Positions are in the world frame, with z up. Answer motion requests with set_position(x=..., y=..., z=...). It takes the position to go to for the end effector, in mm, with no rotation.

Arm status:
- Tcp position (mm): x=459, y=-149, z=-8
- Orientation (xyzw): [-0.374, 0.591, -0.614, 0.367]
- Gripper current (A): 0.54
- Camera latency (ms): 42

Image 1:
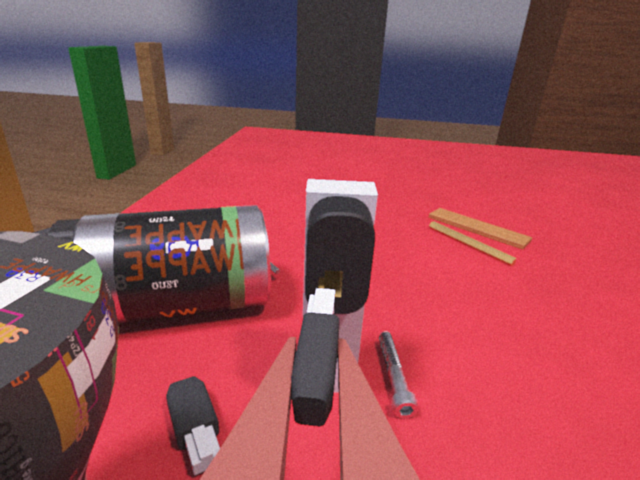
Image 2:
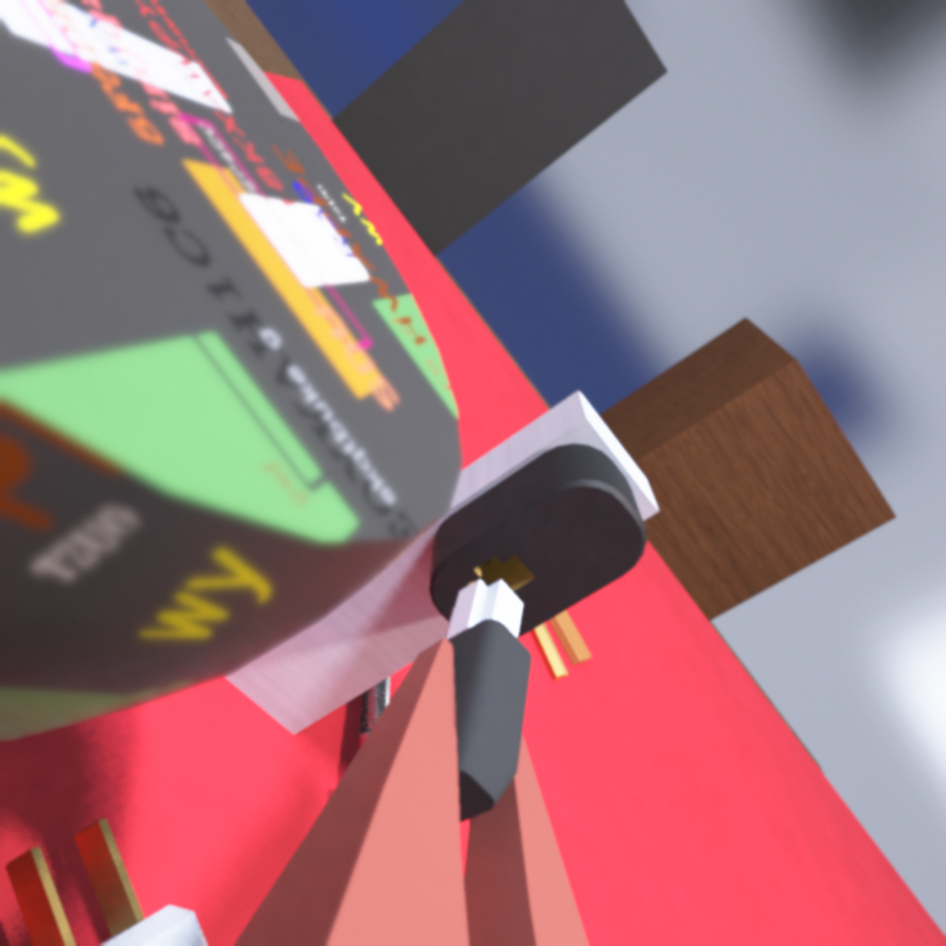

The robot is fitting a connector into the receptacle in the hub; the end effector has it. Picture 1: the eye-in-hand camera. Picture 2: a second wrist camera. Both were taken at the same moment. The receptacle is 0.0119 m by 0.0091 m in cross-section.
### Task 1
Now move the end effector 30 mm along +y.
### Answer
set_position(x=459, y=-119, z=-8)

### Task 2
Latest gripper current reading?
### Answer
0.54 A
